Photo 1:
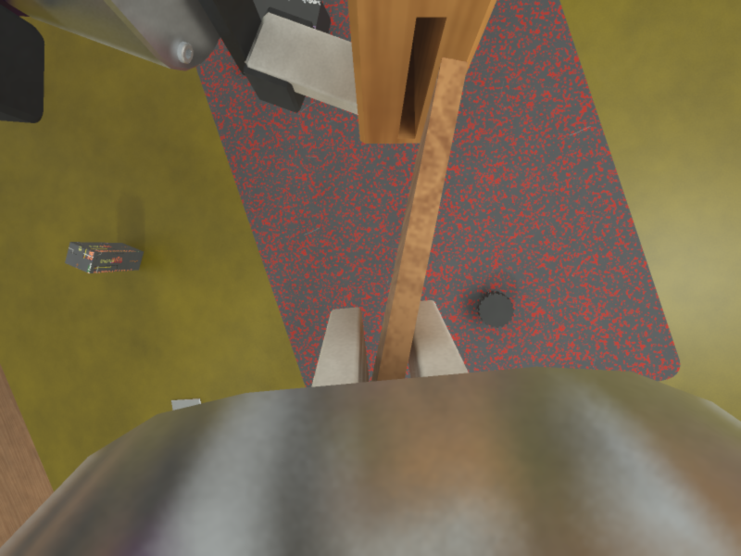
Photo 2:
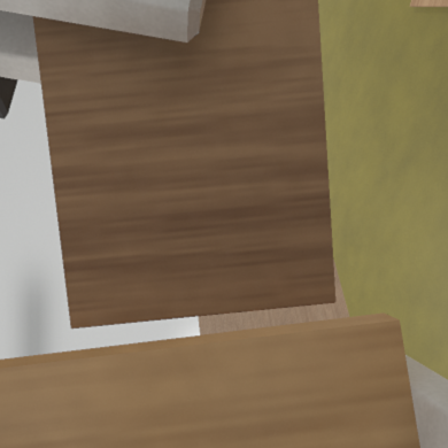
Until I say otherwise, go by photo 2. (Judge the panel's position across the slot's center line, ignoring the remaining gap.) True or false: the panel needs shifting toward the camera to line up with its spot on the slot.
True
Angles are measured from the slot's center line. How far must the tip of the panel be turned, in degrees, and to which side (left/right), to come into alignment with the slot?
2 degrees, right
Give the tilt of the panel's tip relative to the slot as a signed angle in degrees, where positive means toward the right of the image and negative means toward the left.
-2°
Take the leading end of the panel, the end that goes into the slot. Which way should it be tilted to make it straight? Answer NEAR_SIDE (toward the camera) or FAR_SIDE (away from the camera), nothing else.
NEAR_SIDE
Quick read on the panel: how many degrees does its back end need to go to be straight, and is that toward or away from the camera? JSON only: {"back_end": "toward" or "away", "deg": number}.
{"back_end": "away", "deg": 12}
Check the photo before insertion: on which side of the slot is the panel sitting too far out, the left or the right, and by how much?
The right, 1.2 mm
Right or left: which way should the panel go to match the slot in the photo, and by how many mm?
Left, 1.2 mm
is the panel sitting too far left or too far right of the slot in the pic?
too far right
